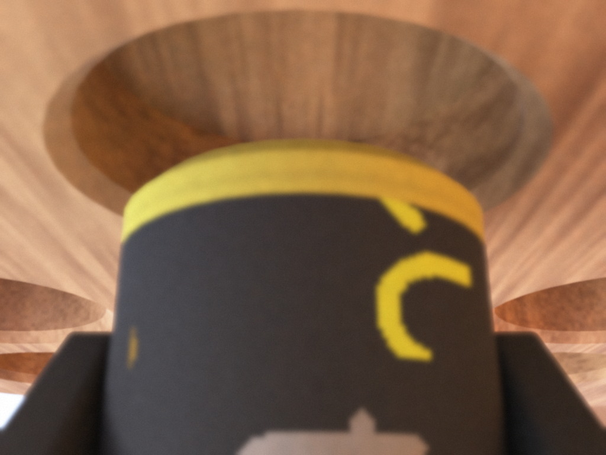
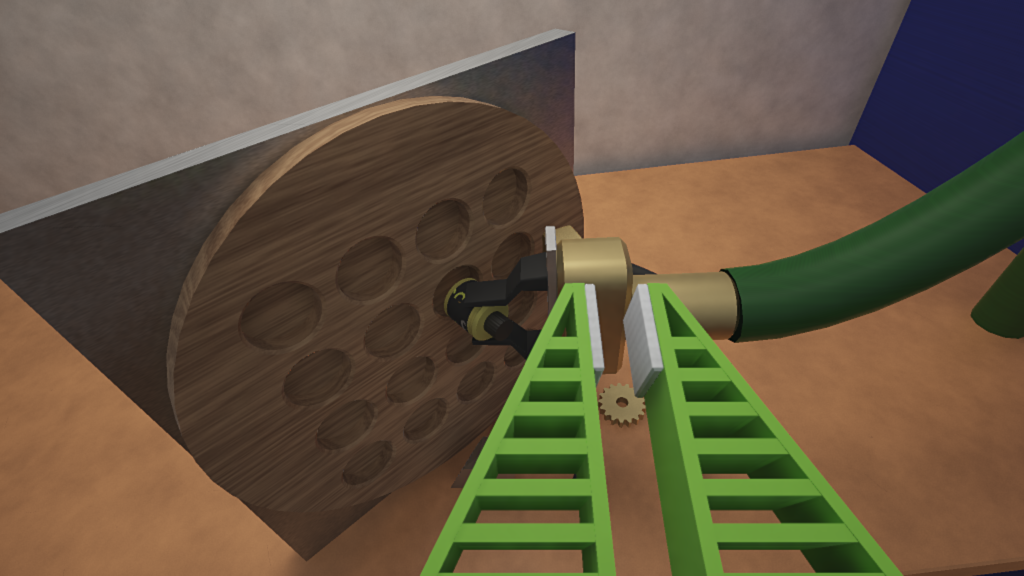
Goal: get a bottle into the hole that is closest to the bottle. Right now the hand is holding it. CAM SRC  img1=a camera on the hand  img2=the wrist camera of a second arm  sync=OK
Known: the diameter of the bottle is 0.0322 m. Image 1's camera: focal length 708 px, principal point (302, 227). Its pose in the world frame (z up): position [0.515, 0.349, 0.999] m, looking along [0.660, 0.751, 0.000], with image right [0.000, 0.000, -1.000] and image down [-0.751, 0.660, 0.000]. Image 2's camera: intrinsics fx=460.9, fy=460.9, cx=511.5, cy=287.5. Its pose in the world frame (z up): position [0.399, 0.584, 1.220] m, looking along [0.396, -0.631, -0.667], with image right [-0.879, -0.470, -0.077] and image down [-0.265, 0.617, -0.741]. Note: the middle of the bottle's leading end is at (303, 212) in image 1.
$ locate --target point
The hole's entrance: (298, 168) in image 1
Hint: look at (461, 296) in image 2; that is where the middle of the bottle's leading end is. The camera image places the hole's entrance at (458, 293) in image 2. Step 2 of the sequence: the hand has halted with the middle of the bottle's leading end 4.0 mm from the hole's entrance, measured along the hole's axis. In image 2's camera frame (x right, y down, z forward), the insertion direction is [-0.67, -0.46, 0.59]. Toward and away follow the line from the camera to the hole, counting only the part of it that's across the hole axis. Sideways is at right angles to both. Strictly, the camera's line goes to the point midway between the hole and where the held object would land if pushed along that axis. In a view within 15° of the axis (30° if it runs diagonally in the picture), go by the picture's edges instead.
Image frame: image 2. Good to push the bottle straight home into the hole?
Yes. It's lined up and straight, so slide it straight in.
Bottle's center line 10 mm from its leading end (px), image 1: (303, 317)
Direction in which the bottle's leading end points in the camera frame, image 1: [0.00, -0.93, 0.37]
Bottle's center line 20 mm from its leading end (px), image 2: (478, 310)
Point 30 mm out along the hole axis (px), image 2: (485, 313)
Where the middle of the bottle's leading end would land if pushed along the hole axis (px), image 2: (457, 294)
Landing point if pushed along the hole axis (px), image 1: (303, 173)
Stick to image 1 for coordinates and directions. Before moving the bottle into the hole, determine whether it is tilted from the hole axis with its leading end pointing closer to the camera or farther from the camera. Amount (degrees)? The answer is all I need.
0 degrees
